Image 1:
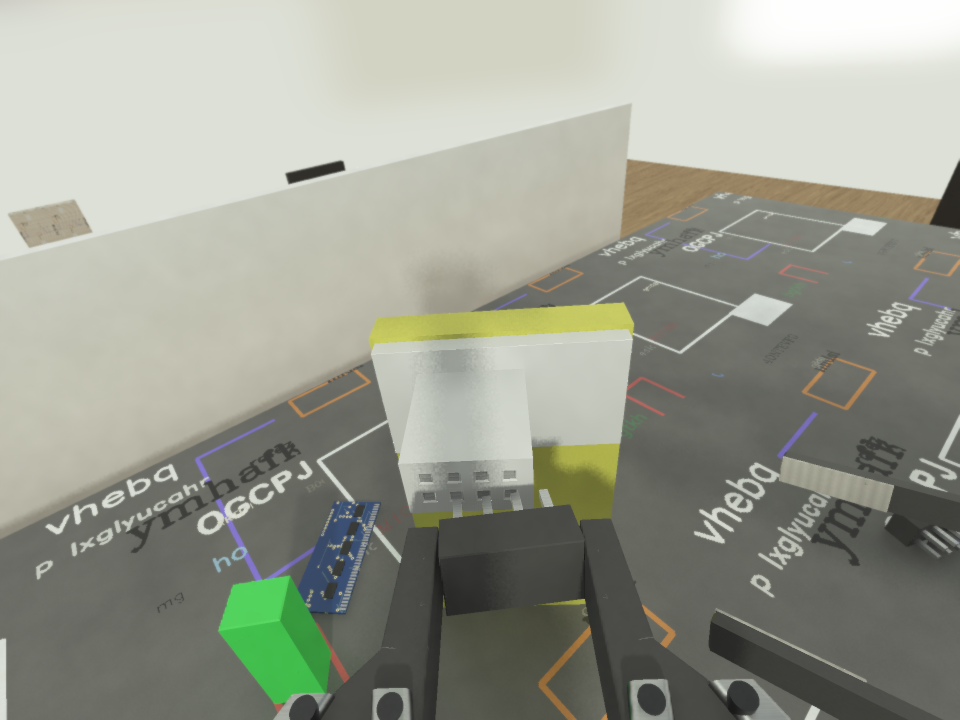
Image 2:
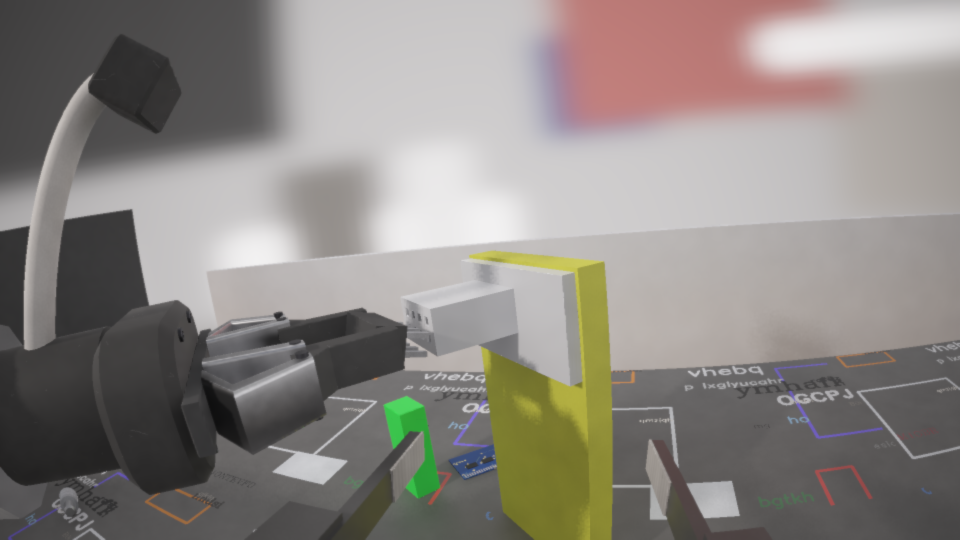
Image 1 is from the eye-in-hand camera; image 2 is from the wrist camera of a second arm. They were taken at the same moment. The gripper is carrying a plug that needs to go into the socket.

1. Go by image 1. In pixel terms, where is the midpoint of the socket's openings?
(468, 487)
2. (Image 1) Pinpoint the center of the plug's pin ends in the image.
(501, 510)
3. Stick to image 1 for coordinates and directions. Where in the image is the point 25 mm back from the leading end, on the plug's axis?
(514, 577)
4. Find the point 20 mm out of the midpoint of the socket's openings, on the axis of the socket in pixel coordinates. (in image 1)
(465, 549)
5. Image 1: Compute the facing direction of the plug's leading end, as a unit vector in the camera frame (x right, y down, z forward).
[-0.08, -0.32, 0.94]
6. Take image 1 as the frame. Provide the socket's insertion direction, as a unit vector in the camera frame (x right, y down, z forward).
[0.02, -0.57, 0.82]
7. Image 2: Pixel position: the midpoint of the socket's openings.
(417, 324)
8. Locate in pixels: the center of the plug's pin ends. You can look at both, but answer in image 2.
(413, 338)
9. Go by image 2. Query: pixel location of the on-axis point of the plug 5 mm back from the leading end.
(403, 338)
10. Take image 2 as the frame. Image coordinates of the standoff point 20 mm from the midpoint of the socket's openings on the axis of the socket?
(376, 335)
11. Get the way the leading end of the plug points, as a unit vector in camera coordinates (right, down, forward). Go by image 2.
[0.80, 0.07, 0.59]
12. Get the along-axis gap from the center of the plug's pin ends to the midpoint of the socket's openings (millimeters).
6.1 mm
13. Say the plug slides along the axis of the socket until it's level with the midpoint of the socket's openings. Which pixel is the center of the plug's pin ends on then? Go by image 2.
(426, 335)
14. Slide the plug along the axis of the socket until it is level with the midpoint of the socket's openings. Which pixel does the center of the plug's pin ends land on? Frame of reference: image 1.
(501, 492)
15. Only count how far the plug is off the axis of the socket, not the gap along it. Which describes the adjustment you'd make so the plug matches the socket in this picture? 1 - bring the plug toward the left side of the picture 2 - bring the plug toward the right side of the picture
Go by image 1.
1
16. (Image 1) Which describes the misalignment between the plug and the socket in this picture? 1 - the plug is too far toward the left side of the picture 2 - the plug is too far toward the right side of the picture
2
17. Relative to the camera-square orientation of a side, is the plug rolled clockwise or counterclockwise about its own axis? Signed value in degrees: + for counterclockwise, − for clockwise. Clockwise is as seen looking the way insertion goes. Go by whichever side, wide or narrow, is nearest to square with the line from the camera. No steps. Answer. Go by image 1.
-5
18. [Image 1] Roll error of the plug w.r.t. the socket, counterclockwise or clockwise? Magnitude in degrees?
0°
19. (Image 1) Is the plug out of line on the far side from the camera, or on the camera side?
On the far side from the camera, 2.2 mm.
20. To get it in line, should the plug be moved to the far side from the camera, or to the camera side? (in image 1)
To the camera side, 2.2 mm.
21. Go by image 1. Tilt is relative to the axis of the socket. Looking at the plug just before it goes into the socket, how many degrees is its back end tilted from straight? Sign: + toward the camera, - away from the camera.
+16°
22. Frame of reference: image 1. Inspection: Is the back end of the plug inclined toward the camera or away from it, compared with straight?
The back end is inclined 16° toward the camera.
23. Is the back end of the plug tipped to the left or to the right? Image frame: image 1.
right
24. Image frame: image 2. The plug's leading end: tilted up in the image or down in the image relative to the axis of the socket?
down
